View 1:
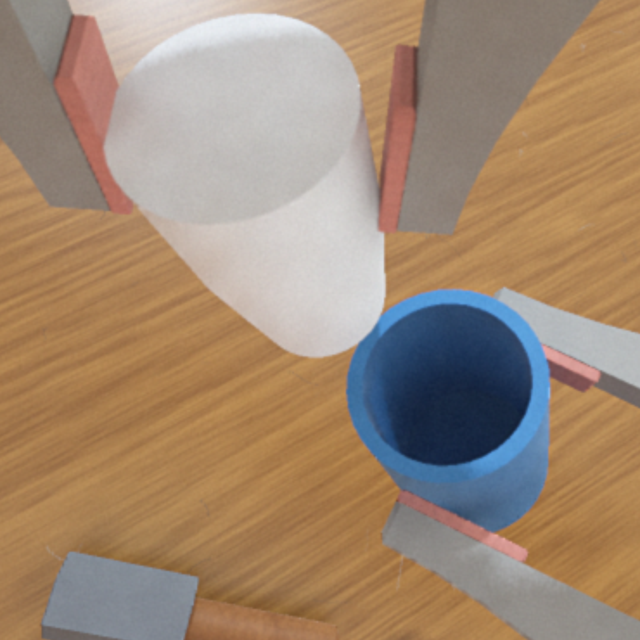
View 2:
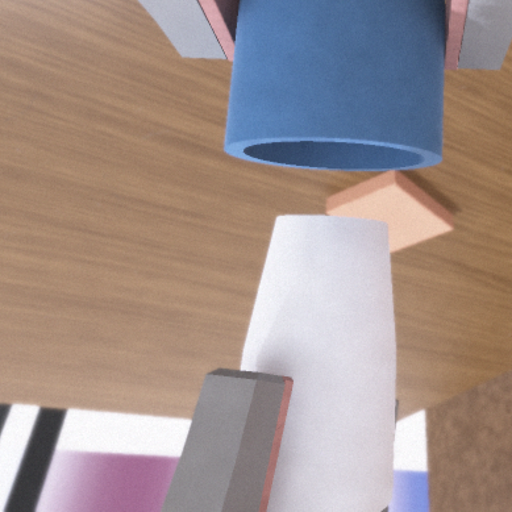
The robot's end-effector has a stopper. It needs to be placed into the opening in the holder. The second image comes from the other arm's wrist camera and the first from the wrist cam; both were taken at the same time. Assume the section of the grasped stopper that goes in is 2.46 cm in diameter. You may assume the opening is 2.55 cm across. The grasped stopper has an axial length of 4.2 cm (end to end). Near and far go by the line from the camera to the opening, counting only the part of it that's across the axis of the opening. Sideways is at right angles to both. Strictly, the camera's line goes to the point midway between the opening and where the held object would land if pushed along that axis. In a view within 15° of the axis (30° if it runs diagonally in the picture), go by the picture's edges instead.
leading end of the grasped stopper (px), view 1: (321, 297)
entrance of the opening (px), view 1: (446, 380)
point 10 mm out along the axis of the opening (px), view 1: (437, 356)
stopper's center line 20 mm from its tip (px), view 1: (287, 227)
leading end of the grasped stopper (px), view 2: (333, 220)
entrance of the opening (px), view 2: (336, 157)
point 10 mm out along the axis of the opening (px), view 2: (332, 228)
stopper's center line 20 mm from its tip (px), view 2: (322, 343)
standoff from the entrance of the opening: 8.1 mm
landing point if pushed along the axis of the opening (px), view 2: (336, 174)
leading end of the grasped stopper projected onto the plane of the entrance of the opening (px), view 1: (334, 319)
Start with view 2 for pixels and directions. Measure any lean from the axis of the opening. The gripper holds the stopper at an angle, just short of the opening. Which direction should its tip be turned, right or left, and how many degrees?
Left, 2 degrees
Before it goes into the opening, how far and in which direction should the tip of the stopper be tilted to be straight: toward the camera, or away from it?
2° toward the camera
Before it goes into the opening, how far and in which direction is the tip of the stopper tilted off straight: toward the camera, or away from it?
2° away from the camera
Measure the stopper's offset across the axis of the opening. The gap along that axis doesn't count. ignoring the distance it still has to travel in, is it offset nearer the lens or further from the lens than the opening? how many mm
further from the lens, 20.7 mm
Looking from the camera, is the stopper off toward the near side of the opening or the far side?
Far side
